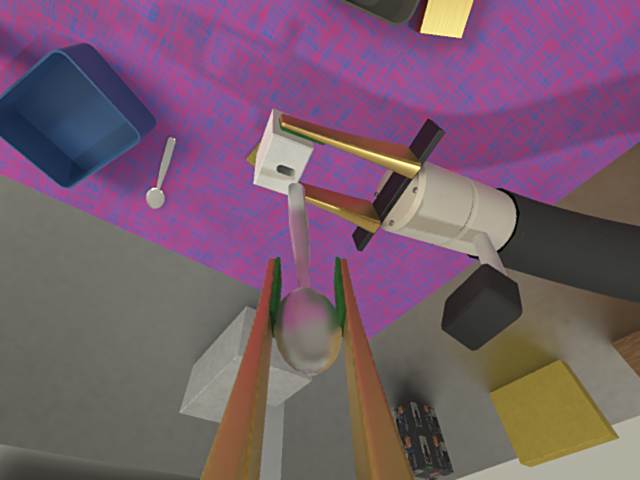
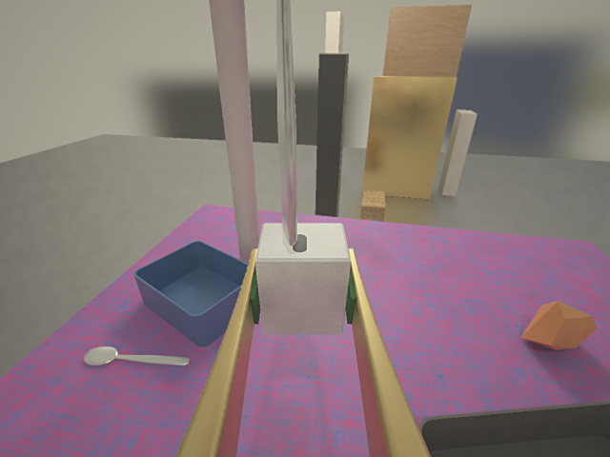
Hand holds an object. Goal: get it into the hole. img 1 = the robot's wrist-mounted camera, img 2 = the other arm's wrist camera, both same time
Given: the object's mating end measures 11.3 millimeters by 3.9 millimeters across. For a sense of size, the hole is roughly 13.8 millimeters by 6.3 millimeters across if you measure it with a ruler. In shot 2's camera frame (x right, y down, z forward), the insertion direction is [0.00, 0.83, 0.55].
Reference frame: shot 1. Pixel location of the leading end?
(295, 184)
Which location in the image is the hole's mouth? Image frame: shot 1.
(286, 170)
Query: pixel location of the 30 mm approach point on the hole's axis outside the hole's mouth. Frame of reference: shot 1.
(287, 194)
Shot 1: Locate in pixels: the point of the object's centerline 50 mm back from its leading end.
(299, 229)
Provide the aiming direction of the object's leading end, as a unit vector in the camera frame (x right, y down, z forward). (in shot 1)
[-0.10, -0.64, 0.76]
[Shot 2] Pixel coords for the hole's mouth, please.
(299, 243)
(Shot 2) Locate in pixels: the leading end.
(290, 241)
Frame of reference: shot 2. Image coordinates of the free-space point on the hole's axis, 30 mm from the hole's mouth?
(299, 180)
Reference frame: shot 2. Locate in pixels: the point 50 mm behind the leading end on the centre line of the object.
(286, 113)
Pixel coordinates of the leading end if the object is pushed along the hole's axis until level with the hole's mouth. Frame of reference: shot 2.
(290, 254)
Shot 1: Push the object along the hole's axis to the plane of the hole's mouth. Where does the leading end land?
(295, 179)
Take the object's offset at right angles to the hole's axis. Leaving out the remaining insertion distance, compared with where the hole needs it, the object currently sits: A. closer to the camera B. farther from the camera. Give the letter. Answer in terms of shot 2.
A
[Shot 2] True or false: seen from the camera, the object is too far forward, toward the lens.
True
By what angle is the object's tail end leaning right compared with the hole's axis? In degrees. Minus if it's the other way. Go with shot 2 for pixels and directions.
0.0
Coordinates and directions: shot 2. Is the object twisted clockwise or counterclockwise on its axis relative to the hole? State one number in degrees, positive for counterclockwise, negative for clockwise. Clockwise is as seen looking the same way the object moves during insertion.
19.4
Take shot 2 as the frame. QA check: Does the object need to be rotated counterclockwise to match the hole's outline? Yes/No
No
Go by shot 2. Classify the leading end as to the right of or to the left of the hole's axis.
Left
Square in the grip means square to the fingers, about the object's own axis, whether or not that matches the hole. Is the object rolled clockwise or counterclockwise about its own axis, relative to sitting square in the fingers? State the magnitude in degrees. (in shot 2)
Clockwise, 4.1°
